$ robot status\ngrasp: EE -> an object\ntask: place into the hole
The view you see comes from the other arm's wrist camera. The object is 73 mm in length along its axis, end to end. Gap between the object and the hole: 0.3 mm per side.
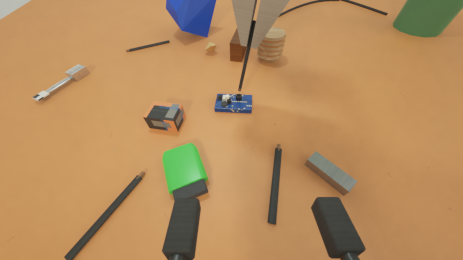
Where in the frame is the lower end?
(239, 90)

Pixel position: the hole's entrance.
(238, 95)

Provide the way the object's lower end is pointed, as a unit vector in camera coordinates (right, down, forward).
[-0.14, 0.64, 0.75]

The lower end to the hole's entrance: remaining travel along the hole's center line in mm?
4.4 mm

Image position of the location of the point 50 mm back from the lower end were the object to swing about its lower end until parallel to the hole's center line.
(240, 48)

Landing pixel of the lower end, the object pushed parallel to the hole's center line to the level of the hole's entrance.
(239, 93)

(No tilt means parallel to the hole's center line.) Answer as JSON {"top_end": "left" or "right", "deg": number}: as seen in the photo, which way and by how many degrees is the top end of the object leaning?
{"top_end": "right", "deg": 9}

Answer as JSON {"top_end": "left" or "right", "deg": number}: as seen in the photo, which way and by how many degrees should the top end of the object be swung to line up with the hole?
{"top_end": "left", "deg": 9}

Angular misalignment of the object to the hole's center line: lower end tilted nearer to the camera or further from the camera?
nearer

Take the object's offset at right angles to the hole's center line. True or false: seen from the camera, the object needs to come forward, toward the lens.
True

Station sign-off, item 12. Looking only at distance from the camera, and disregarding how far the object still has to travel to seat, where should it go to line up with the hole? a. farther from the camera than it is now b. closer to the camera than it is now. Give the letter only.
b
